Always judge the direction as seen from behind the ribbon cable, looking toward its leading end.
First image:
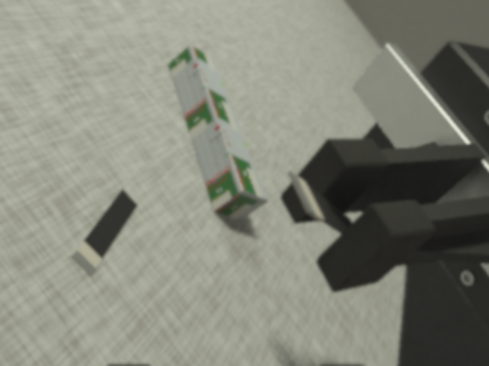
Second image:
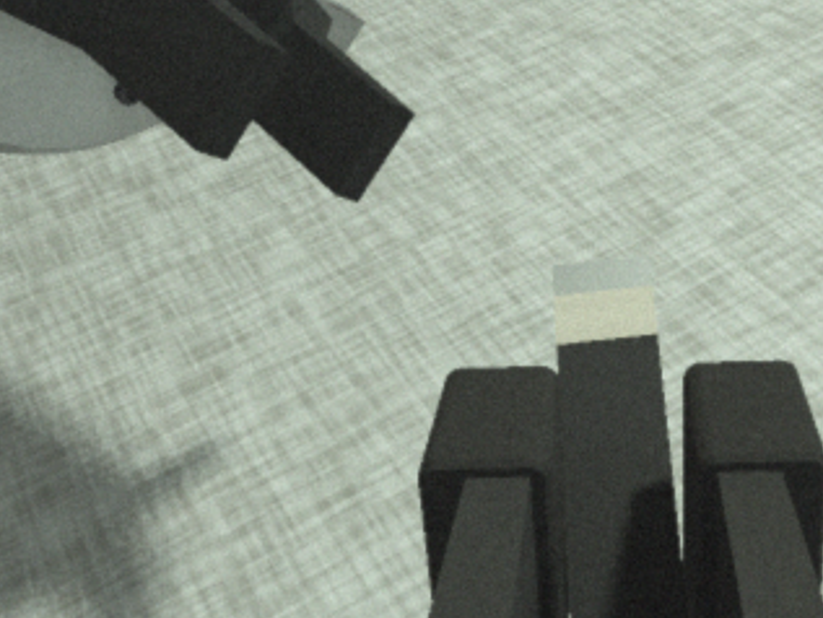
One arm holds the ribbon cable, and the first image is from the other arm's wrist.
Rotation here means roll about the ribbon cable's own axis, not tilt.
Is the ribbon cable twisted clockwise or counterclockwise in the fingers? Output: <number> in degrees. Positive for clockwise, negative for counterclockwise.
-4
